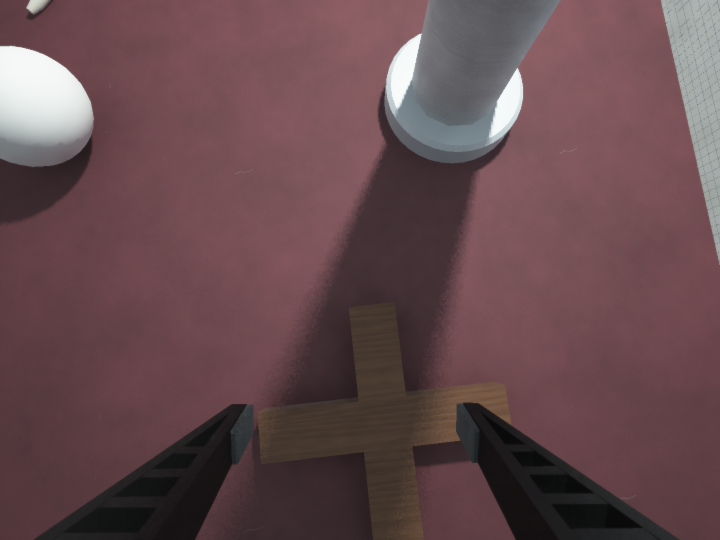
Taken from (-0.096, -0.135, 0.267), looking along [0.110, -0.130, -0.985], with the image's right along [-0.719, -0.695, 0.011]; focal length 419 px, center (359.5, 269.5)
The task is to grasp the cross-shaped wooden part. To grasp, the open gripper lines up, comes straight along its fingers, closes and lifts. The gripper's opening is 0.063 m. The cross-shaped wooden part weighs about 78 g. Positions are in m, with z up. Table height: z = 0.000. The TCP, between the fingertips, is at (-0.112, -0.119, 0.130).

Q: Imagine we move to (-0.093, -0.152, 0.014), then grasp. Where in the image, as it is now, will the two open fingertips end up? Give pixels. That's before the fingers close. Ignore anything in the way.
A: (318, 317) and (423, 317)

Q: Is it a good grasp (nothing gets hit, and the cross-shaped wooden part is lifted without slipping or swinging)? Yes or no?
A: Yes

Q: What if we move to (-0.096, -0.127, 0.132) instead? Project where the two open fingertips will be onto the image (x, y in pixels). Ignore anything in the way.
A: (236, 360) and (436, 359)

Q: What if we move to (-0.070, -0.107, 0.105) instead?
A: (170, 349) and (337, 348)
